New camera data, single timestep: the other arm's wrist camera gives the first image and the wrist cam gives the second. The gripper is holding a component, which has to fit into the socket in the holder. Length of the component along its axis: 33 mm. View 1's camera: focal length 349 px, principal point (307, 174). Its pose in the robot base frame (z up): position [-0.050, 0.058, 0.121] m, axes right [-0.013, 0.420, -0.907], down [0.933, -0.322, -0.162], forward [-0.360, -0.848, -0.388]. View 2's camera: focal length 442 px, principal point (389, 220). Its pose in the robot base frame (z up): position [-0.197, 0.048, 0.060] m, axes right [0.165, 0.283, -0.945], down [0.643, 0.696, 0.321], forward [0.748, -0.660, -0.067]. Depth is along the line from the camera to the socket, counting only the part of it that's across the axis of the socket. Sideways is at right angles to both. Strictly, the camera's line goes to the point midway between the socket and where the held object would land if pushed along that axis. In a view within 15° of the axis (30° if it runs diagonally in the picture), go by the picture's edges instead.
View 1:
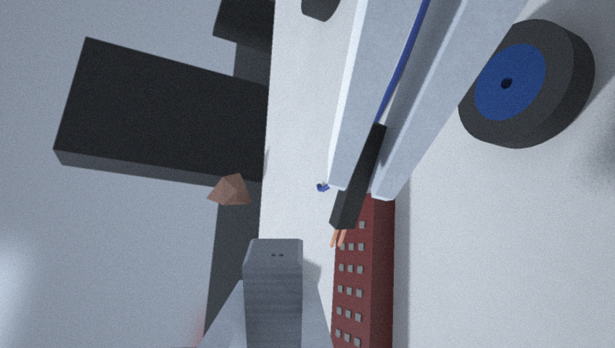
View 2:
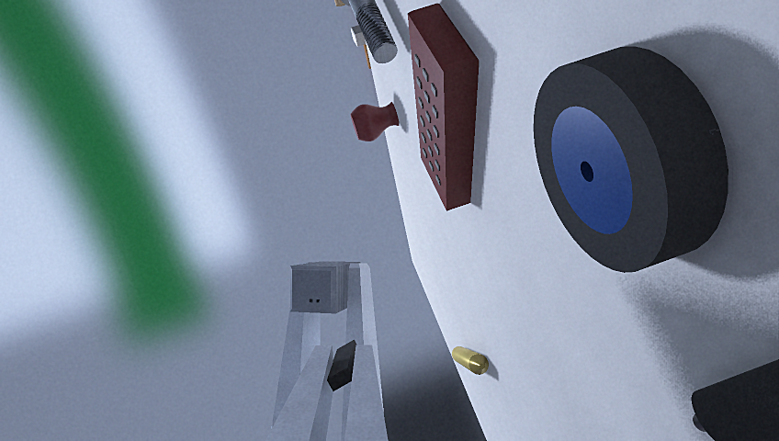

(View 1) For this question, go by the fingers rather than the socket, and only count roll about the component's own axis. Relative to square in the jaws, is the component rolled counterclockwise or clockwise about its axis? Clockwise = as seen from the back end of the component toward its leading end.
Counterclockwise
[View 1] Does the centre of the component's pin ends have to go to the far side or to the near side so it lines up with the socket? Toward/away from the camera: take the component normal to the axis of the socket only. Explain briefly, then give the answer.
View 1: leading end at (335, 246), socket at (277, 255)
View 2: leading end at (349, 343), socket at (314, 301)
Let g be the gap along the axis, d the offset away from view 1's camera, and s the offset to the right in view 1
s ≈ 16.2 mm
In view 1 it looks 1.5 mm out along the axis: 0.87 g + 0.5 d - 0.04 s = 1.5
In view 2 it looks 16.9 mm across the axis (down is positive): -0.94 d + 0.34 s = 16.9
Solving: g = 9.4 mm, d = -12.1 mm
Answer: Far side
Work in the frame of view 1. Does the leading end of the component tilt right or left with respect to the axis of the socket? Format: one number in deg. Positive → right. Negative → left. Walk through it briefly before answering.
Leading end at (335, 246)
30 mm back along its center line: (369, 136)
If it were straight, that would be at (338, 132)
The difference has a component of 30.9 px right
At about 4.24 px/mm, that's 30.9 / 4.24 = 7.3 mm
Its back end leans asin(7.3 / 30) = 14° that way, so its leading end points left
Answer: -14
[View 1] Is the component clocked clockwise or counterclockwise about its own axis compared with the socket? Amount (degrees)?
Counterclockwise, 29°
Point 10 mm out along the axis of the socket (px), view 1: (276, 224)
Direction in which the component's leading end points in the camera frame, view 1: [-0.24, 0.92, 0.31]
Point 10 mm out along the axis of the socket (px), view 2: (302, 305)
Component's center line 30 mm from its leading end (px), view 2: (341, 375)
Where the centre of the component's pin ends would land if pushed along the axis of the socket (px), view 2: (358, 337)
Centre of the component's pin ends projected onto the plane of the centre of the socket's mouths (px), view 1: (334, 277)
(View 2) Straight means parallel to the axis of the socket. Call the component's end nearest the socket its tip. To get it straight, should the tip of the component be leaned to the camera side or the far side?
Lean it 12° to the camera side.
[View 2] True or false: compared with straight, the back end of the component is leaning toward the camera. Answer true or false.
true
